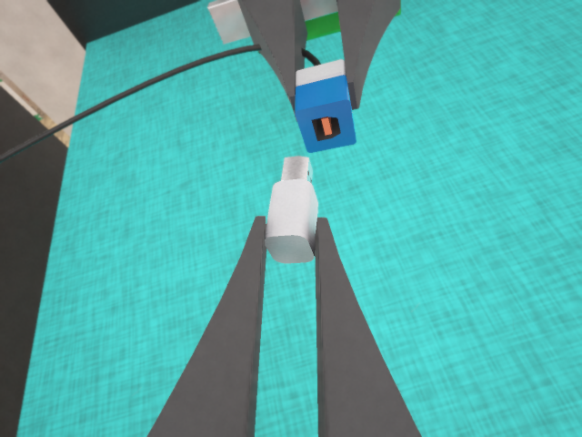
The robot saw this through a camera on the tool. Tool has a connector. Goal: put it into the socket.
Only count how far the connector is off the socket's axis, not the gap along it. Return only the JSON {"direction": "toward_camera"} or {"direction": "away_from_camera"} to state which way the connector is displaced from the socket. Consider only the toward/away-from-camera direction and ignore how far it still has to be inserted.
{"direction": "away_from_camera"}

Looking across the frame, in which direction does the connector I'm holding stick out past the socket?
To the left.

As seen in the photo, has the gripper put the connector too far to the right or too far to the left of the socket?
It has put it too far to the left.

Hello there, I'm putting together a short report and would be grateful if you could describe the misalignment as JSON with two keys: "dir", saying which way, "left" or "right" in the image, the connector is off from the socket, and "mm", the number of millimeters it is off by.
{"dir": "left", "mm": 8.8}

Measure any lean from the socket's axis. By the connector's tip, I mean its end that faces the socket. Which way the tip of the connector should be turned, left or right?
It should be turned to the left.

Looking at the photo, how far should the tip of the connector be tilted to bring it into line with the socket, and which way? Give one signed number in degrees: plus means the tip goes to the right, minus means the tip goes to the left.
-5°

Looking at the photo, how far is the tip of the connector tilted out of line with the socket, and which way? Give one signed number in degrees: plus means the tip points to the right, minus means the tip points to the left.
5°
